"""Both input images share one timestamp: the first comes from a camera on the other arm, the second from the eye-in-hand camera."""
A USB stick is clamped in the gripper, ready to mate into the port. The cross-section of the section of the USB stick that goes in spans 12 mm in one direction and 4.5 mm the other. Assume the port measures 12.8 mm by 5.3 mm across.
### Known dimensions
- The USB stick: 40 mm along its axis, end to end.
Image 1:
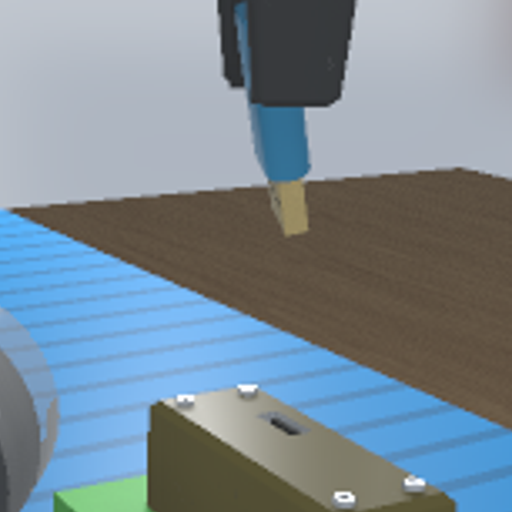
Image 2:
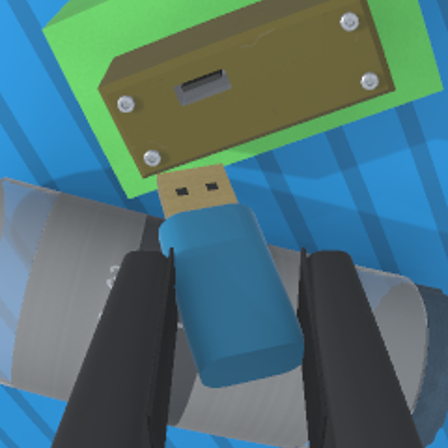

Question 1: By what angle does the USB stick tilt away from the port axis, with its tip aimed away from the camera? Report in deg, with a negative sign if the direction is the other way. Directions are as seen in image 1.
19
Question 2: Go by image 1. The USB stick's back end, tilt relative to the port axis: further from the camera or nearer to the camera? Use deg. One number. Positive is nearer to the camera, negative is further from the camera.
19
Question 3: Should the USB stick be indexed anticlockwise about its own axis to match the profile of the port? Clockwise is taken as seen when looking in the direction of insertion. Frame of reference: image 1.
yes
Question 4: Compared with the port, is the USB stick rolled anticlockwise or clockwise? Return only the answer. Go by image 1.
clockwise
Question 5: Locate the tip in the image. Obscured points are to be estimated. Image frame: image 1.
(290, 219)
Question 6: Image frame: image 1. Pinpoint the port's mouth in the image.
(283, 423)
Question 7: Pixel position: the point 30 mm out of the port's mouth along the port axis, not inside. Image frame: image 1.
(292, 276)
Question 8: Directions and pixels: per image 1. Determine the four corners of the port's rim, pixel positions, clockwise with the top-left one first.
(255, 414), (276, 410), (312, 431), (290, 435)
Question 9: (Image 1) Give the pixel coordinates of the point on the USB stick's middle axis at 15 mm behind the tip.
(280, 148)
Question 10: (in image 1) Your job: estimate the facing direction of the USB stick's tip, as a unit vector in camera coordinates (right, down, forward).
[0.17, 0.78, 0.60]
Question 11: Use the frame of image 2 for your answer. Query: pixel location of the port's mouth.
(202, 87)
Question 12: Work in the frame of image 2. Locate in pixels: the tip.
(189, 177)
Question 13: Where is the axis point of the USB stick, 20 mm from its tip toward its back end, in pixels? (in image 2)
(218, 259)
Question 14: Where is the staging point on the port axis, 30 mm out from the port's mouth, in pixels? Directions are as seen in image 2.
(194, 144)
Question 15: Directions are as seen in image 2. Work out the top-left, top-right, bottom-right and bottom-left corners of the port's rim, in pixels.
(172, 87), (223, 68), (232, 88), (181, 106)
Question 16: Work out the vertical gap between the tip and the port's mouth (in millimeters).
41.1
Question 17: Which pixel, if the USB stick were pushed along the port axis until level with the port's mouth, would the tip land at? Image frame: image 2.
(201, 91)
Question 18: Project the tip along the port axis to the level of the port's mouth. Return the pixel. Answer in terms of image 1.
(278, 422)
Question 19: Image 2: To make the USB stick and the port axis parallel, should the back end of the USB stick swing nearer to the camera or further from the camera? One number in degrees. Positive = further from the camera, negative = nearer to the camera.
-11
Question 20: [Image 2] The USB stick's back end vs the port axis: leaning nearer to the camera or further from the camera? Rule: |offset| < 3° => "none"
further
